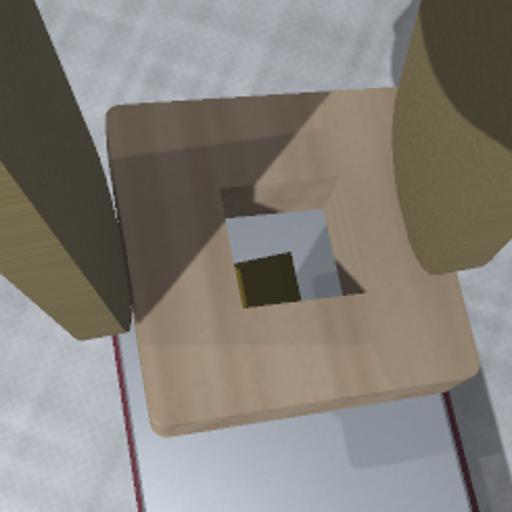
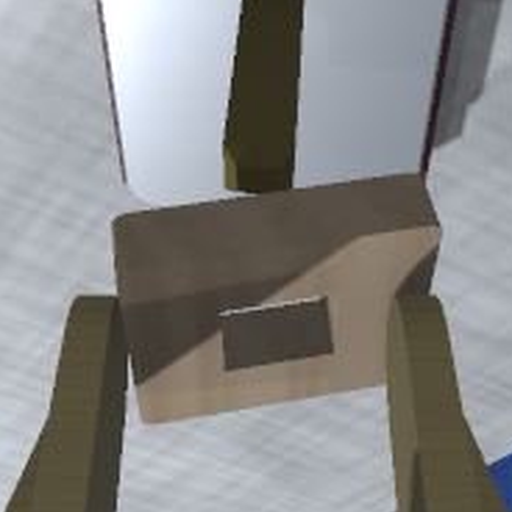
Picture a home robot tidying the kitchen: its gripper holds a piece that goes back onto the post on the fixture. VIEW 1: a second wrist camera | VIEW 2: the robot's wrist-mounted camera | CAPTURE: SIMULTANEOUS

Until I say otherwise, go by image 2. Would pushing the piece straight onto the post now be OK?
No. Tilt the piece's tail end 14 degrees left, pivoting on its leading end. Move the piece 2.4 mm left and 2.9 mm closer to the camera. Then guide it straight on.

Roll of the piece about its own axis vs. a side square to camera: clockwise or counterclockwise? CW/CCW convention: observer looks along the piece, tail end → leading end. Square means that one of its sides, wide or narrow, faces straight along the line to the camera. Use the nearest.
Clockwise

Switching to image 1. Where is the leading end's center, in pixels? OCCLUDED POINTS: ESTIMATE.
[279, 267]

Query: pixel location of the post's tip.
[263, 284]

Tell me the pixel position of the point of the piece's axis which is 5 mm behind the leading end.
[288, 249]

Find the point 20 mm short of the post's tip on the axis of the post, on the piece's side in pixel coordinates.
[248, 218]

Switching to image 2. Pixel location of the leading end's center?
[268, 278]

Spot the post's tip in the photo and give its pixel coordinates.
[257, 181]

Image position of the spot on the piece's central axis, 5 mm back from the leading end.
[276, 315]

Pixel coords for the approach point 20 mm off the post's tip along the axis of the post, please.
[244, 321]

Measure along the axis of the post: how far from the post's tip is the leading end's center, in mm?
12.2 mm

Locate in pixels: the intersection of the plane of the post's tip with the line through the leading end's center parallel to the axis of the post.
[275, 196]

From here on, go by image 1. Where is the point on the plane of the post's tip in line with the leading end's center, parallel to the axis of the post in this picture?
[284, 302]

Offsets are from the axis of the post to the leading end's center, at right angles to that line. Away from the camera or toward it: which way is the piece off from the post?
toward
